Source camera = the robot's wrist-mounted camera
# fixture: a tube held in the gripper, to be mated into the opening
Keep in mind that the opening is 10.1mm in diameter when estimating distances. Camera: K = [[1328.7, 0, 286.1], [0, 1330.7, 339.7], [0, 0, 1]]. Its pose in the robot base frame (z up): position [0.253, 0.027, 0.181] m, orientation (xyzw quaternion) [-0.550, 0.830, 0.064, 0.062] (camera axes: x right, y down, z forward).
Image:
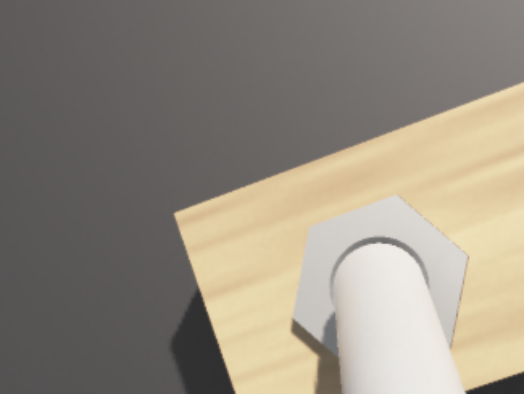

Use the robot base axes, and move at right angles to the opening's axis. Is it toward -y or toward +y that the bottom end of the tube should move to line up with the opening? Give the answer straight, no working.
+y
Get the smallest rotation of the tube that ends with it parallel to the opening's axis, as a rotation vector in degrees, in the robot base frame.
[-3, 17, 0]
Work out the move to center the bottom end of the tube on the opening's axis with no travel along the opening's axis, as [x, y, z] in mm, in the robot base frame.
[0.5, 0.8, 0.0]
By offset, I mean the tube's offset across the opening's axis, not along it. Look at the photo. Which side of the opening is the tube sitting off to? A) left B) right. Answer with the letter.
B
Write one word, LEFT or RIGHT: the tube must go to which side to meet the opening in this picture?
LEFT
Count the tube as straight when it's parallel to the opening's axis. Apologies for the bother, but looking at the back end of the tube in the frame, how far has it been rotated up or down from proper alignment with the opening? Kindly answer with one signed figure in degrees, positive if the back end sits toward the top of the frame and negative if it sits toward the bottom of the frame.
-14°
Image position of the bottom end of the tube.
(378, 287)
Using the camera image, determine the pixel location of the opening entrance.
(379, 286)
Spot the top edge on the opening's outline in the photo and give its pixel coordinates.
(379, 241)
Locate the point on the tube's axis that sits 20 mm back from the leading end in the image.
(390, 342)
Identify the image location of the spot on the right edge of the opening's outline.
(423, 286)
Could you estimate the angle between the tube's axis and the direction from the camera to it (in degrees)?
15 degrees
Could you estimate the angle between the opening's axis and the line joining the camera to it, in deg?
6 degrees
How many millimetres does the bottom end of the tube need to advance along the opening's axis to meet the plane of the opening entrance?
Hard to tell when looking along the axis: probably 1 to 16 mm. A side view would help.
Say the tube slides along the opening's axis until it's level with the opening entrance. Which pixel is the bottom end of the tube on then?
(386, 287)
